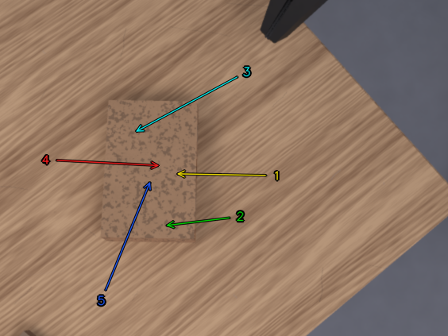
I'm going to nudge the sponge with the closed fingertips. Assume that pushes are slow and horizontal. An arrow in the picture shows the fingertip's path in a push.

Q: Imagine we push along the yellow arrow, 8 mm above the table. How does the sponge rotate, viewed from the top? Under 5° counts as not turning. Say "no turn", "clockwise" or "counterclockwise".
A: no turn
